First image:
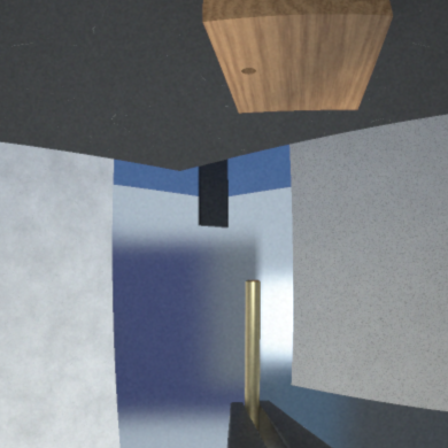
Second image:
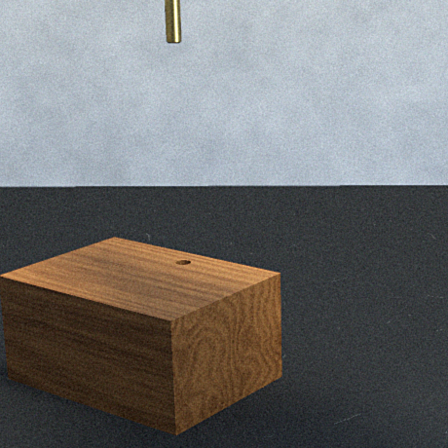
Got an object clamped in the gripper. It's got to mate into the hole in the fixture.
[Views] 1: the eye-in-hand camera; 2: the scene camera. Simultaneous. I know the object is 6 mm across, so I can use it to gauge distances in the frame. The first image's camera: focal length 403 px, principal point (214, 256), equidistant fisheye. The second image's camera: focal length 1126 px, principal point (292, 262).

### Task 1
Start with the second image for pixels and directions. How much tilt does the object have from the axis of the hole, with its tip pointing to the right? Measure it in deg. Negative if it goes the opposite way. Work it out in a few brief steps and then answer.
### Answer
Tip at (174, 42)
10 mm back along its center line: (172, 16)
If it were straight, that would be at (172, 16)
The difference has a component of 0.0 px to the right
At about 2.64 px/mm, that's 0.0 / 2.64 = 0.0 mm
Its tail end leans asin(0.0 / 10) = 0° that way
=> 0
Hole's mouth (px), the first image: (248, 71)
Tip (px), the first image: (253, 279)
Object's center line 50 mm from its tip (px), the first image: (252, 401)
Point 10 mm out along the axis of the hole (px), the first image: (249, 91)
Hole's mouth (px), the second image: (183, 262)
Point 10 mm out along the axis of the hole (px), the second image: (182, 238)
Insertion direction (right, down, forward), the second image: [0.01, 0.95, 0.30]
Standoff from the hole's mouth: 88.4 mm
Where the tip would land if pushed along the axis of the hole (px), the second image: (183, 262)
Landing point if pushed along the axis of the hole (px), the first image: (248, 71)

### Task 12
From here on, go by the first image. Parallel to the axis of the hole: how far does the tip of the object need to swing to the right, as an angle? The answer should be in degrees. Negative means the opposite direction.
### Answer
0

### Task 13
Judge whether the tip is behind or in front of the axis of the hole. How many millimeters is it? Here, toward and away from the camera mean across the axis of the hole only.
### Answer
0.0 mm
